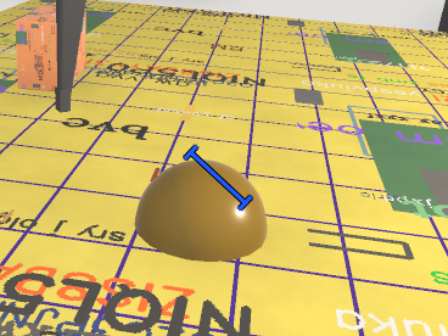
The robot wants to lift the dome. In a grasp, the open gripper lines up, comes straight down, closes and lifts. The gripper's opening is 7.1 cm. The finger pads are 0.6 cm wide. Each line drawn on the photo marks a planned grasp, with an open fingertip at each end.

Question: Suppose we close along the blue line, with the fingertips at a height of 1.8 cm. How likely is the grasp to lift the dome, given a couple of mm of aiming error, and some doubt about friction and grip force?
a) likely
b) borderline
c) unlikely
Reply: c
